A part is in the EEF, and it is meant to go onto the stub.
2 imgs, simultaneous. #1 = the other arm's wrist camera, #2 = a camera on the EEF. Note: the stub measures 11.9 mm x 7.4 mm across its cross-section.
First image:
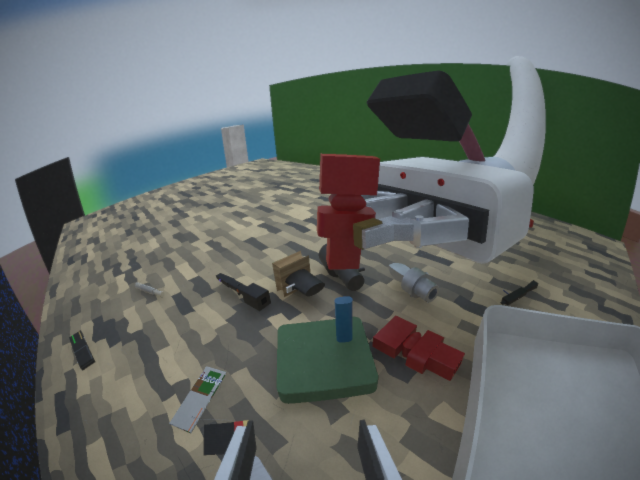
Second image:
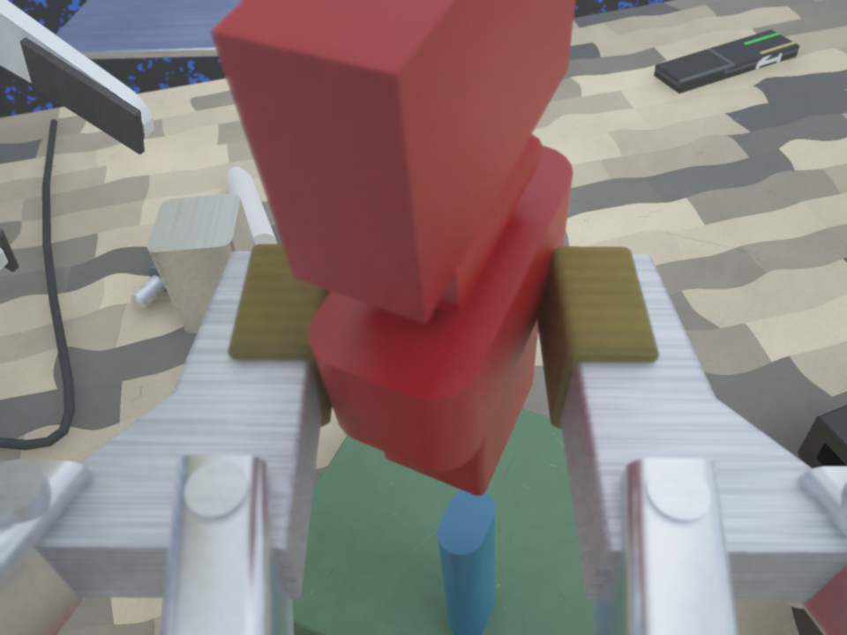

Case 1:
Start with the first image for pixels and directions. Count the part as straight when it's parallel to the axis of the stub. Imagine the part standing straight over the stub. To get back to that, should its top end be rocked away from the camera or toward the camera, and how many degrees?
Toward the camera, 4 degrees.
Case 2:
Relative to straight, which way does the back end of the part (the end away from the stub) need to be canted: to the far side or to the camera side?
Camera side
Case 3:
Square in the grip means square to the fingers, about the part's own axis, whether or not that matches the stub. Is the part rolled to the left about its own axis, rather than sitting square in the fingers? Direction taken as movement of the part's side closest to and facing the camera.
Yes
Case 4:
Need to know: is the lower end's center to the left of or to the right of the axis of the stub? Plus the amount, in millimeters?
0.0 mm
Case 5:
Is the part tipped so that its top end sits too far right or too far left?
right
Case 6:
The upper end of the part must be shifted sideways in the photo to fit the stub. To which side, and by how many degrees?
Left, 6°
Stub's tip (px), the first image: [343, 300]
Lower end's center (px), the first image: [342, 264]
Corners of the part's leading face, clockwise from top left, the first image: [325, 258], [354, 258], [359, 269], [328, 269]
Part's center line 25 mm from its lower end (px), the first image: [345, 224]
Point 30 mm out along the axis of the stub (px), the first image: [342, 260]
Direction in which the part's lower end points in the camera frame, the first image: [-0.04, 0.92, 0.40]
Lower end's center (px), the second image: [460, 417]
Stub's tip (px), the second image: [466, 520]
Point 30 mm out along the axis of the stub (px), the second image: [459, 408]
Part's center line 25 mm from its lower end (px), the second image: [453, 302]
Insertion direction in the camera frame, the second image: [0.07, 0.68, 0.73]
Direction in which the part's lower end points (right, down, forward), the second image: [0.07, 0.58, 0.81]
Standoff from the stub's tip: 27.8 mm
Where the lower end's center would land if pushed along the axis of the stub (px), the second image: [466, 520]
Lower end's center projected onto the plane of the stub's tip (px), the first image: [343, 300]
